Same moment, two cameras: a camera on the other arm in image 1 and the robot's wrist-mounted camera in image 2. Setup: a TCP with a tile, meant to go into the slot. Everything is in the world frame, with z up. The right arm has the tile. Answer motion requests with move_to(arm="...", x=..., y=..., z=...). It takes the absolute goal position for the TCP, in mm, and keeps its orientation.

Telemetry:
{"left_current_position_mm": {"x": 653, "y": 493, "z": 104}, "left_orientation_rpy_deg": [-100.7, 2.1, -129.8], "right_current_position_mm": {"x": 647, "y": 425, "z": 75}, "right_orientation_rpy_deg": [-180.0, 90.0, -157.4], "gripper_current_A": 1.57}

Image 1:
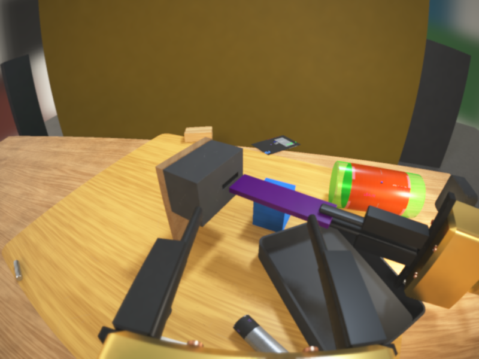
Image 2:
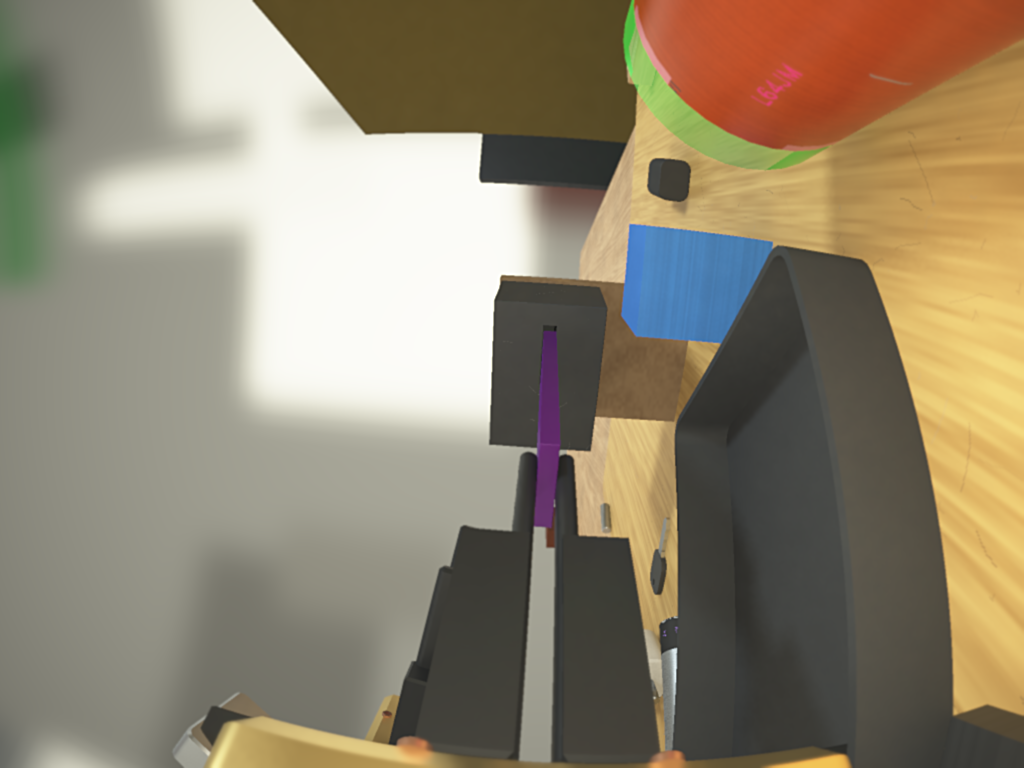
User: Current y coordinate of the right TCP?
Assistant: 425 mm

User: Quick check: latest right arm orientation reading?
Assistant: [-180.0, 90.0, -157.4]
